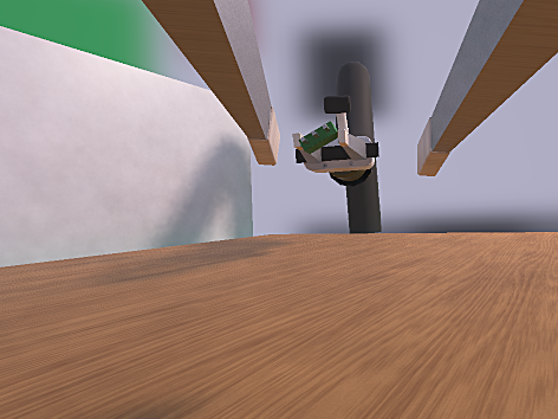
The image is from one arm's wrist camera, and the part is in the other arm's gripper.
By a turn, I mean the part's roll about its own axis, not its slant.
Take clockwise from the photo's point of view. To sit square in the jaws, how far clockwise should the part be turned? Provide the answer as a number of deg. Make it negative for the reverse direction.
25

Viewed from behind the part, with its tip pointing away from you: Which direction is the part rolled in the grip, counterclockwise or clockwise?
clockwise
